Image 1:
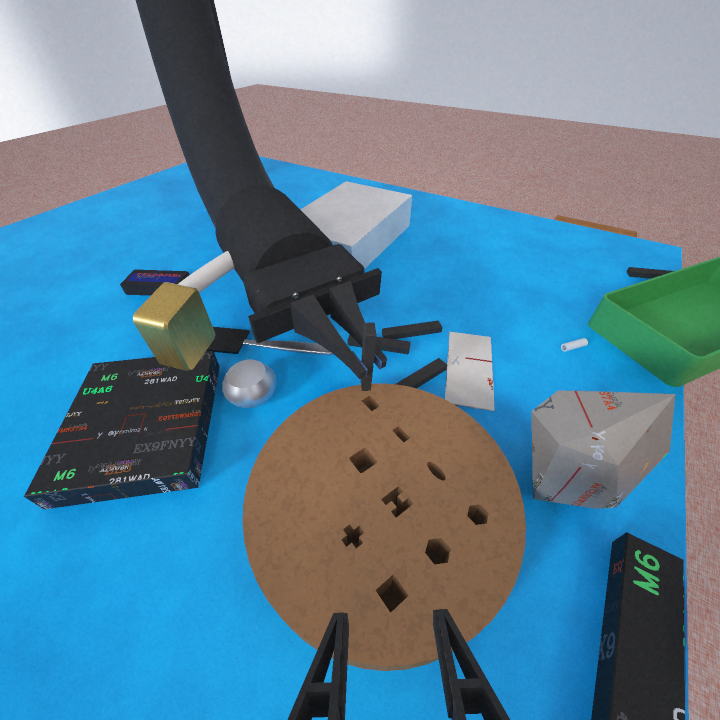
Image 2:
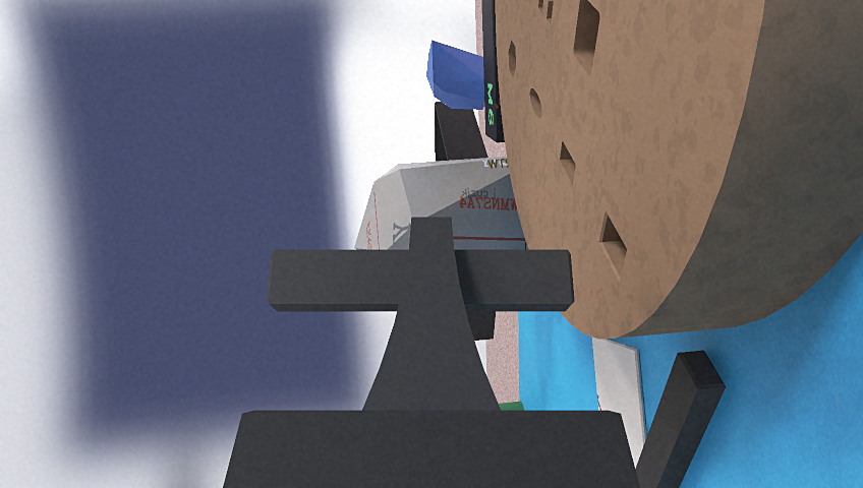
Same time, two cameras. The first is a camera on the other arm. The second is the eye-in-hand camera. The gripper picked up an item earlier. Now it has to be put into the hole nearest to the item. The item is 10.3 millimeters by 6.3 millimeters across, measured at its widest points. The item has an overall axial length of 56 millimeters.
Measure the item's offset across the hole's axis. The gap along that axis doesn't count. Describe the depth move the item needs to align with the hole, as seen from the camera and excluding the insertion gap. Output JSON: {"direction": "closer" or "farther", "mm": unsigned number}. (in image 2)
{"direction": "farther", "mm": 4.9}
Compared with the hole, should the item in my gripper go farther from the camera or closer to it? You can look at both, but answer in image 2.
It should go farther from the camera.
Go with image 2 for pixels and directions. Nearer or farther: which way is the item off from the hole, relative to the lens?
Nearer
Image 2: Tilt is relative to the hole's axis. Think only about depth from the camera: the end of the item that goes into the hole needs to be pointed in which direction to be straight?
Away from the camera
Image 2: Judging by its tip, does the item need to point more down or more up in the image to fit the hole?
up
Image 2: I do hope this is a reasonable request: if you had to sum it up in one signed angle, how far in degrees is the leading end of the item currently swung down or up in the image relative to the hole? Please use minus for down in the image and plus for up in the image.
-5°
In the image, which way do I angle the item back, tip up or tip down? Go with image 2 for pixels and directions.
Tip up
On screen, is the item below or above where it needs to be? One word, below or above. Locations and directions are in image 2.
below
